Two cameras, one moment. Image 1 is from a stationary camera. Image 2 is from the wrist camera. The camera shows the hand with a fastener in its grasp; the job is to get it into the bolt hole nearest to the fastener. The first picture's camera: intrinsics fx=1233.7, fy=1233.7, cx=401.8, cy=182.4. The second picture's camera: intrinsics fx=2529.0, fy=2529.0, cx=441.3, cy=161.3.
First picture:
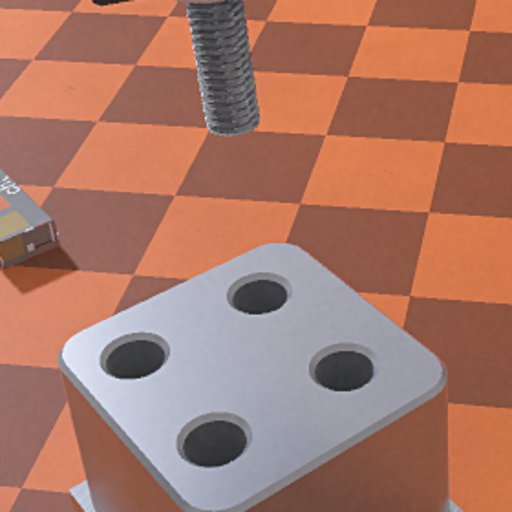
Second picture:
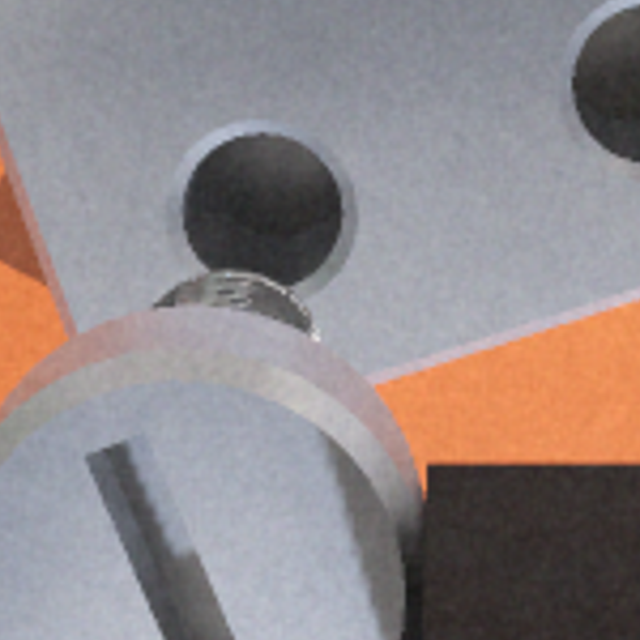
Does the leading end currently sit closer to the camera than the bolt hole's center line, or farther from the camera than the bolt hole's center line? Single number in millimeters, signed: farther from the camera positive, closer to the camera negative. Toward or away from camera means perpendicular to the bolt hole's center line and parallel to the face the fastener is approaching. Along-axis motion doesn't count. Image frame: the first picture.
-0.1
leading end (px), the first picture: [233, 124]
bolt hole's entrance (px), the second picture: [261, 215]
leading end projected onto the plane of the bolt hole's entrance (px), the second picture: [278, 216]
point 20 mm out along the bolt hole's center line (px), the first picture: [250, 211]
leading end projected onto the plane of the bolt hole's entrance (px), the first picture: [253, 294]
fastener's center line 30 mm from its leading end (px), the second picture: [193, 537]
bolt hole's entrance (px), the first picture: [259, 293]
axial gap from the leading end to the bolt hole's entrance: 39.6 mm
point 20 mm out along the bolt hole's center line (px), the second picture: [237, 277]
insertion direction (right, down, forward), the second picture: [0.00, -0.17, 0.99]
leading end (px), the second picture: [230, 359]
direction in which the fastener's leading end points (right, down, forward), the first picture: [0.05, 0.82, 0.57]
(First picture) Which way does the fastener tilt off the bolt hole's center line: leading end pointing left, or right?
right
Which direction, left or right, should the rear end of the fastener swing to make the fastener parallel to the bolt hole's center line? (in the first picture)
right
